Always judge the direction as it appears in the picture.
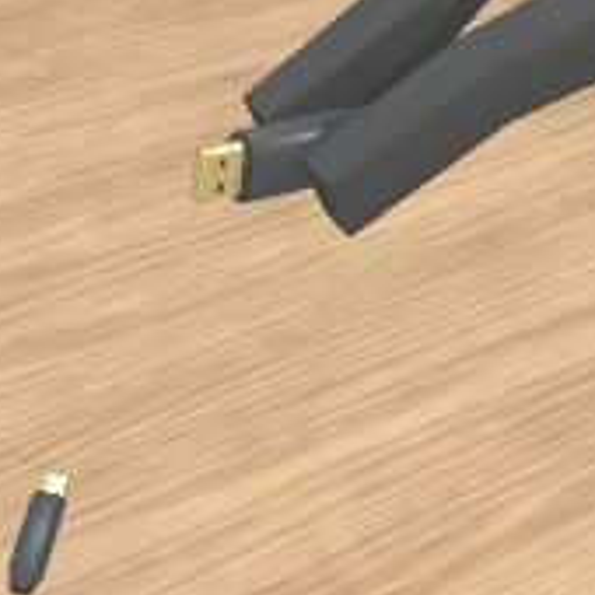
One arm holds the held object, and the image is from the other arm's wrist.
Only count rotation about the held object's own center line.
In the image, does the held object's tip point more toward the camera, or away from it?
toward
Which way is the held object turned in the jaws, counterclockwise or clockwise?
counterclockwise
